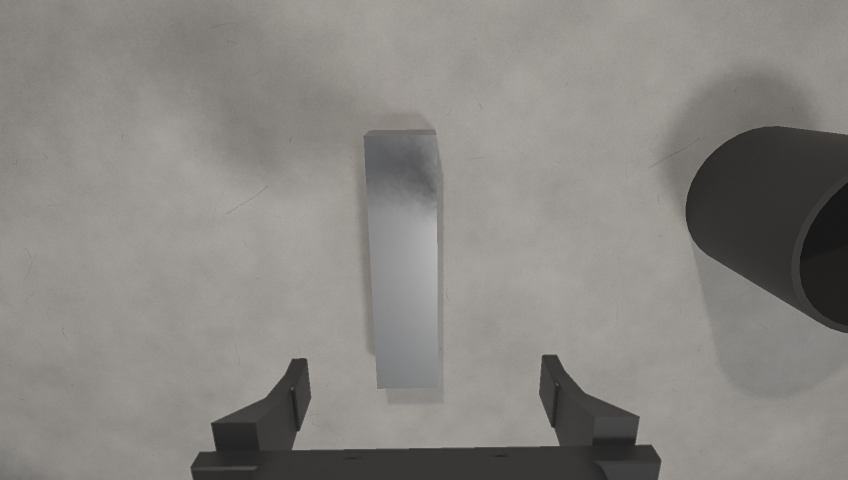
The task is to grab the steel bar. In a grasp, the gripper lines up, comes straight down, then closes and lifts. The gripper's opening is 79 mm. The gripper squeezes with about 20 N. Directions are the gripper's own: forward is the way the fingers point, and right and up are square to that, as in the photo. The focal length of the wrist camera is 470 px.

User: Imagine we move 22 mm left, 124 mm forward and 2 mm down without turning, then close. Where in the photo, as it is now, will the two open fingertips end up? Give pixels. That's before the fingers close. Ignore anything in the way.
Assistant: [320, 257] and [453, 255]

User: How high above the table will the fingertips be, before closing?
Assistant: 15 mm

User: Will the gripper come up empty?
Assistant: No

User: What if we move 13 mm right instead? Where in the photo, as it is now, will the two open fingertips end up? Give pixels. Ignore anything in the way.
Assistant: [348, 378] and [578, 375]

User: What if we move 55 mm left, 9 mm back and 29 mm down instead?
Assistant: [151, 469] and [380, 465]

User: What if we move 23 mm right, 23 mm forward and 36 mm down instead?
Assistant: [385, 418] and [576, 415]

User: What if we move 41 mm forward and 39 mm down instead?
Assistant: [338, 397] and [513, 395]
